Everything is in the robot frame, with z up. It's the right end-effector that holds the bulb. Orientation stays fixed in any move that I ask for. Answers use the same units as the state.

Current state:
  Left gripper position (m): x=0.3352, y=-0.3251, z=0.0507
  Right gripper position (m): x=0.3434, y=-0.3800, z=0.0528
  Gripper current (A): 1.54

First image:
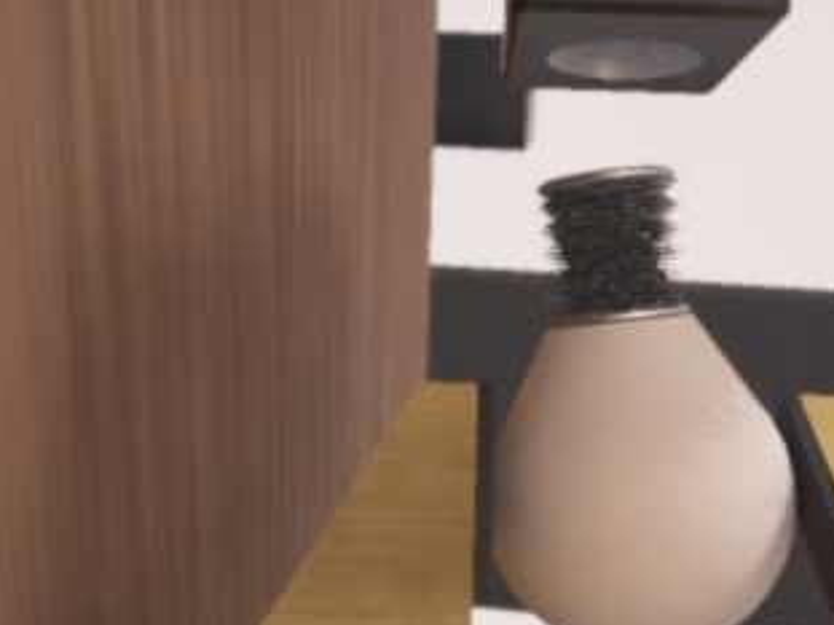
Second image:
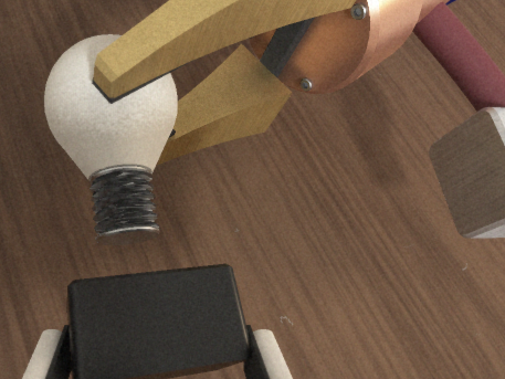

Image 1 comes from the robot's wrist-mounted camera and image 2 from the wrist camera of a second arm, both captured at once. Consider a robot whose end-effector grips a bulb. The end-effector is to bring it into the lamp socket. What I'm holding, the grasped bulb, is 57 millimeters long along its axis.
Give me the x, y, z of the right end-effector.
x=0.3434, y=-0.3800, z=0.0528
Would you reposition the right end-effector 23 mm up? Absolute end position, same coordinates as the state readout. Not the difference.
x=0.3434, y=-0.3800, z=0.0758
